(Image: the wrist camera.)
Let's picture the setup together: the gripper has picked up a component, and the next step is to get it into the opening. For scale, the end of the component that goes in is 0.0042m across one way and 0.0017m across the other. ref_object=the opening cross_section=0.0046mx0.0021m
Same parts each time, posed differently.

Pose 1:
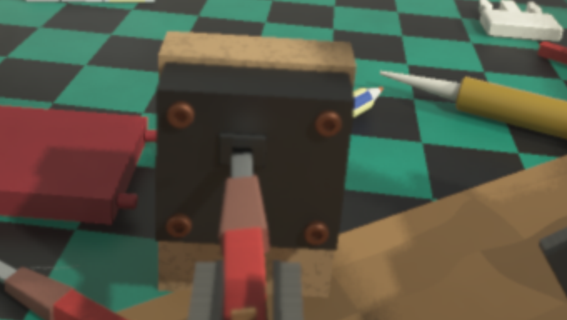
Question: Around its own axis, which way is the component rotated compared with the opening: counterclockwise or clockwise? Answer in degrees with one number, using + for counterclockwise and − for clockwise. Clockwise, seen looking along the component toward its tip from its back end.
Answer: 9
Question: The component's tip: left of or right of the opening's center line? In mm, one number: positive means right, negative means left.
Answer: 0.0
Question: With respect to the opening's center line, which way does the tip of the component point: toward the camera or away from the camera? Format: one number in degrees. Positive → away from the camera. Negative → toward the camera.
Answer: 0

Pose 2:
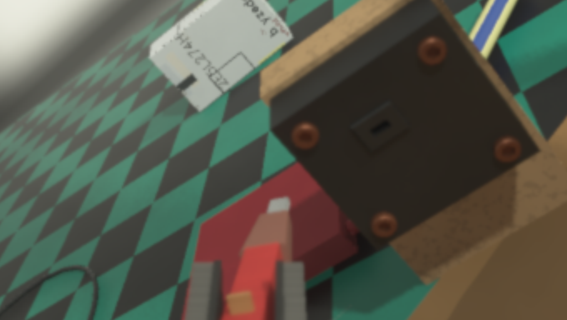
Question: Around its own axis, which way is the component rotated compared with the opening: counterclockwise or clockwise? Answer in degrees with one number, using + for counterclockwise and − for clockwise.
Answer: -24
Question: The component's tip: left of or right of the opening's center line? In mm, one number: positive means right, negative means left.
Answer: -23.5
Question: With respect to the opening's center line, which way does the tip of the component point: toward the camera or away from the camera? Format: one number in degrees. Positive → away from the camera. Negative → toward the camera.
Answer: 14

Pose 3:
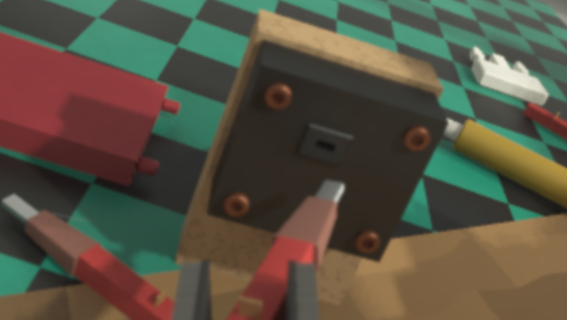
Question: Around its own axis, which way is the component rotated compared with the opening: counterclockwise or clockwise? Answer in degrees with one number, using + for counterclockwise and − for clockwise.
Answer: 19
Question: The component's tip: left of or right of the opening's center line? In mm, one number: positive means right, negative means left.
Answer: 0.8
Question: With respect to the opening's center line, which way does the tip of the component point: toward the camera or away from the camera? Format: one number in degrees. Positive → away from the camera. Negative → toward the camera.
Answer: 9

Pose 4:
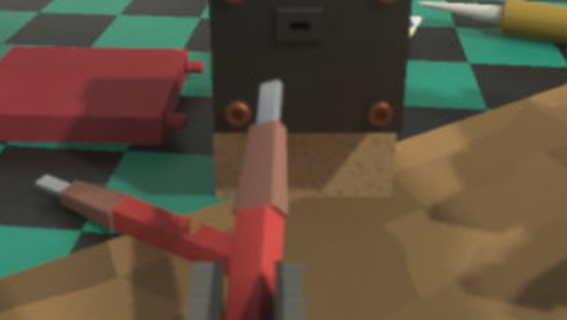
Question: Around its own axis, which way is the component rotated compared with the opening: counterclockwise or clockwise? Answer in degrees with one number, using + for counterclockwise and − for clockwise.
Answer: 28
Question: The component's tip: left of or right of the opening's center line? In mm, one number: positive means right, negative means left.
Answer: -6.2
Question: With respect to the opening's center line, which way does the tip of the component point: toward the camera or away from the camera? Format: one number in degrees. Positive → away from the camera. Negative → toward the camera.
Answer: -29

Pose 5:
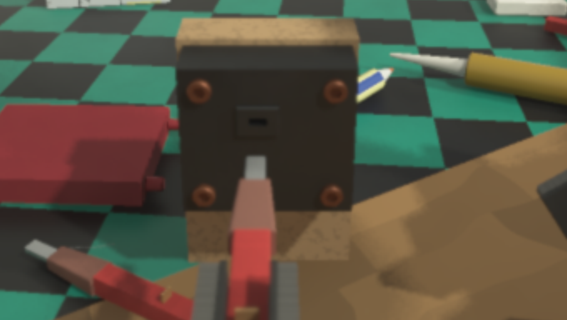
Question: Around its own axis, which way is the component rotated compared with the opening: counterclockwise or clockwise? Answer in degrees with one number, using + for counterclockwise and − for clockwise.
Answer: 0
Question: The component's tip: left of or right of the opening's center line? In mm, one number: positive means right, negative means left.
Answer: 0.0
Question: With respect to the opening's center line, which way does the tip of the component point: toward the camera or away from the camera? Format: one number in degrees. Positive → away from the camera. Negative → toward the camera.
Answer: 0

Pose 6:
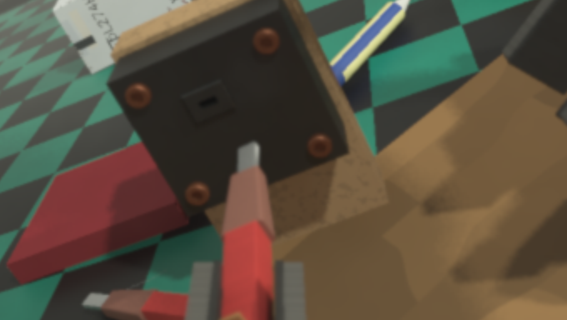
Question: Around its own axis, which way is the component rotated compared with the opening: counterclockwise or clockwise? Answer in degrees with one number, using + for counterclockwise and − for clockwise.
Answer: 2
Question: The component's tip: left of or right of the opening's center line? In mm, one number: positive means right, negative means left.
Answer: 10.0
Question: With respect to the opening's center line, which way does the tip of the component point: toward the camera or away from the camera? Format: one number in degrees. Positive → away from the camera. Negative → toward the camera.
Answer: -4
